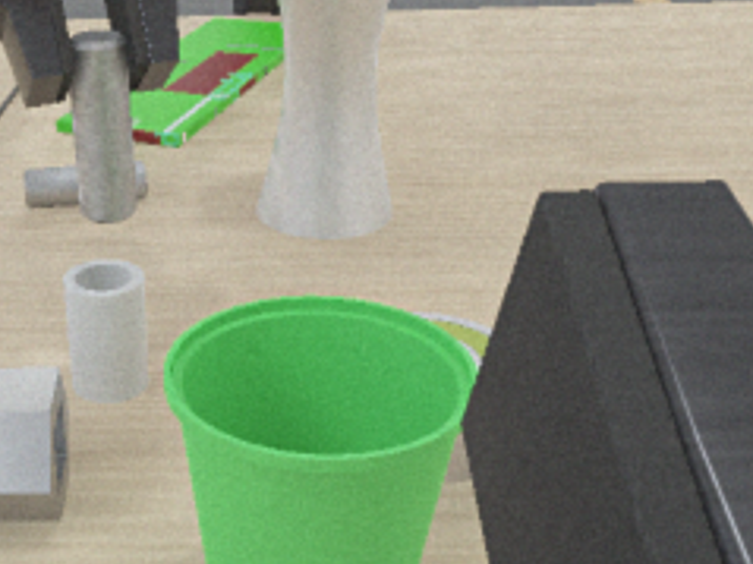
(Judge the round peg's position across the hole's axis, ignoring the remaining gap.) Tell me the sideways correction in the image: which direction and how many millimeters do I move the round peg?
Left, 2.0 mm
